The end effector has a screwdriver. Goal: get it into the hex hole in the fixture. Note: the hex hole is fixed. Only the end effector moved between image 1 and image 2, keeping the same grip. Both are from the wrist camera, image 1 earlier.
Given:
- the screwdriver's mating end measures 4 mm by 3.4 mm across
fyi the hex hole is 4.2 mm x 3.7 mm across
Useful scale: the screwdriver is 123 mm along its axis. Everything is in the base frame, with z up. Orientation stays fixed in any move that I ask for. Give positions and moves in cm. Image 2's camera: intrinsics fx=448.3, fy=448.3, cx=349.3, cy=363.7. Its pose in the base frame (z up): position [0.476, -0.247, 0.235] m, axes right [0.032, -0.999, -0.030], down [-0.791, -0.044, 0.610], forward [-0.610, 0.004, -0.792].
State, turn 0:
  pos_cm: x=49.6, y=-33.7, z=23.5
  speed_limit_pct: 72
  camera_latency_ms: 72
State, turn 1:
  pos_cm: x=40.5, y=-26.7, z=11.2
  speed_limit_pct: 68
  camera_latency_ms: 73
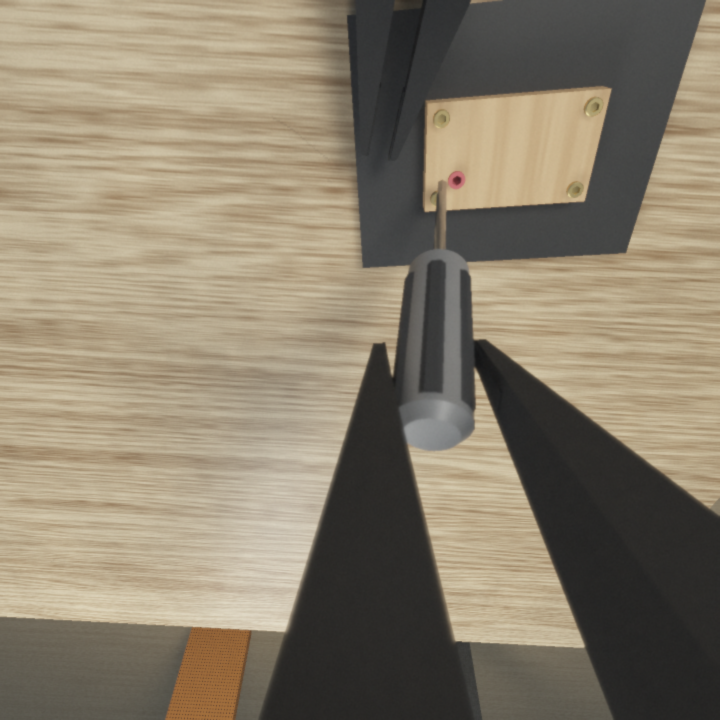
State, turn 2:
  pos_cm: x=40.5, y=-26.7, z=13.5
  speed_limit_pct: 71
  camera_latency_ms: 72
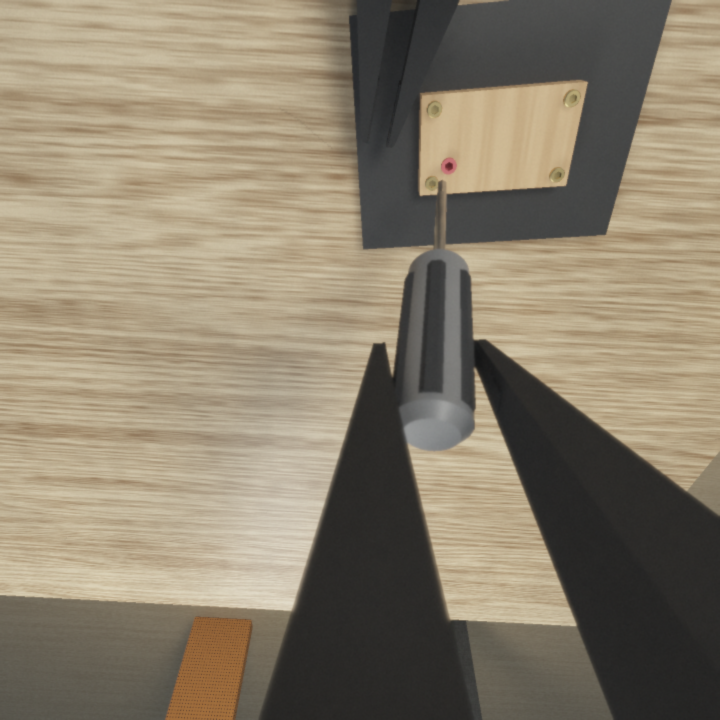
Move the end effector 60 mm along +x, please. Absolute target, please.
x=46.5, y=-26.7, z=13.5
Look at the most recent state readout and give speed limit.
71%
